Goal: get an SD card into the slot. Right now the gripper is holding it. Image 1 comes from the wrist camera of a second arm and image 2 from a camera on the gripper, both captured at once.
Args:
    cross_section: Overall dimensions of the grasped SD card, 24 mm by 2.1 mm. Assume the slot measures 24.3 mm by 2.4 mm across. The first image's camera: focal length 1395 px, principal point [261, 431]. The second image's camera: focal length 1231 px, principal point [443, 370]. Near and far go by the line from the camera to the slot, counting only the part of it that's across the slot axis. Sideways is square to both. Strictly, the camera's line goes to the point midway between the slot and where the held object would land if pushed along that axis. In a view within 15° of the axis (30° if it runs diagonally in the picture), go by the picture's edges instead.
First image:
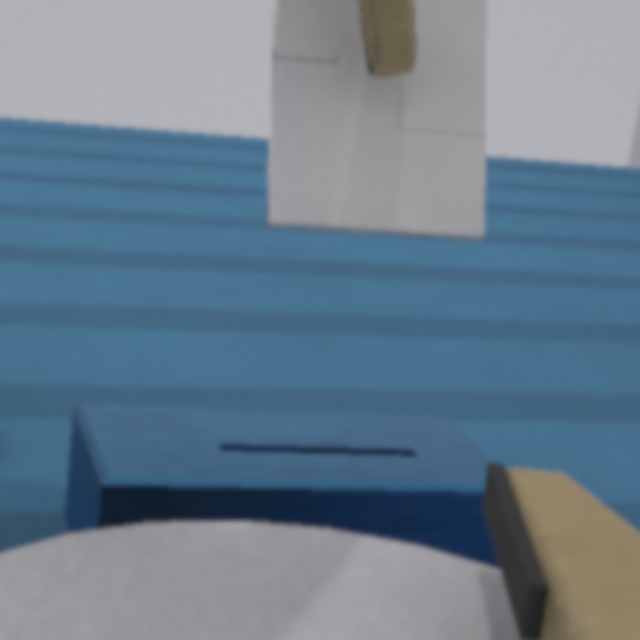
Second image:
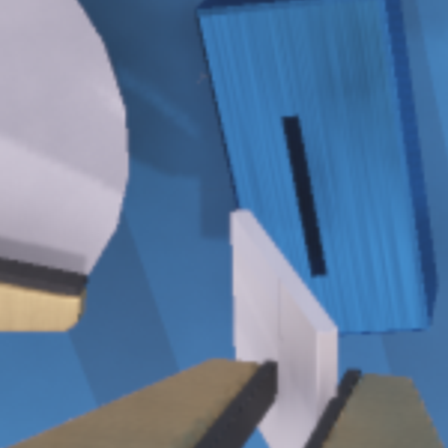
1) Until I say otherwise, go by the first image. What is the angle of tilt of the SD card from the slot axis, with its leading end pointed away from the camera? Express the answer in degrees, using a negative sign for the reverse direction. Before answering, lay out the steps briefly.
If it were straight, the SD card would be seen about 80° from end-on
It's seen about 108° from end-on
Its tail end leans 108 - 80 = 28° away from the camera, so its leading end points toward the camera
Final answer: -28
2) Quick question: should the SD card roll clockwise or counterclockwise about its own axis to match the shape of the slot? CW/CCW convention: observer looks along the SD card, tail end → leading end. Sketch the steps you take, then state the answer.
Across its leading end, its midline runs from [267, 225] to [481, 240]
Matched to the slot, that would run from [271, 219] to [475, 246]
So it's rolled about 10° clockwise
Final answer: Counterclockwise
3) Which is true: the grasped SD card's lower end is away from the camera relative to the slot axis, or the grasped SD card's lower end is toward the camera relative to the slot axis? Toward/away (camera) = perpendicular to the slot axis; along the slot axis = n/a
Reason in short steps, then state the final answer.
The first image: leading end at [375, 233], slot at [319, 450]
The second image: leading end at [241, 301], slot at [305, 199]
Let g be the gap along the axis, d the offset away from the first image's camera, and s the offset to the right in the first image
s ≈ 2.9 mm
In the first image it looks 24.5 mm out along the axis: 0.95 g + 0.32 d = 24.5
In the second image it looks -1.8 mm across the axis (right is positive): 0.98 d + 0.22 s = -1.8
Solving: g = 26.6 mm, d = -2.5 mm
Final answer: Toward
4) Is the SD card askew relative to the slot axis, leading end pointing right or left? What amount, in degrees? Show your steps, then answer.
Leading end at [375, 233]
10 mm back along its center line: [377, 146]
If it were straight, that would be at [388, 141]
The difference has a component of 10.2 px left
At about 9.13 px/mm, that's 10.2 / 9.13 = 1.1 mm
Its tail end leans asin(1.1 / 10) = 6° that way, so its leading end points right
Final answer: Right, 6°
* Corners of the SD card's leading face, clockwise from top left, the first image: [268, 222], [484, 237], [479, 243], [266, 228]
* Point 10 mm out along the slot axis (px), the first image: [330, 369]
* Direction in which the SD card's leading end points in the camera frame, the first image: [-0.04, 0.98, -0.17]
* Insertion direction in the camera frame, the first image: [-0.12, 0.94, 0.32]
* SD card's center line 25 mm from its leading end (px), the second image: [305, 401]
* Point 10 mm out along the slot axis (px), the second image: [291, 228]
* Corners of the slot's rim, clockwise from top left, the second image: [281, 116], [298, 115], [327, 276], [311, 277]
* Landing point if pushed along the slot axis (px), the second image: [284, 213]
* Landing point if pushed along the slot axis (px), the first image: [342, 460]
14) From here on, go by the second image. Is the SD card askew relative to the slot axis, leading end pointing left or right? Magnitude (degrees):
Left, 25°
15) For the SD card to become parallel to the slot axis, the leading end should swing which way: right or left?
Right
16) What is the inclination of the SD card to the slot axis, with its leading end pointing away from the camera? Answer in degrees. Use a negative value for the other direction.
14
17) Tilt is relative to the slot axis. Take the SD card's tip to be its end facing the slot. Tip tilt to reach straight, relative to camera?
14° toward the camera.
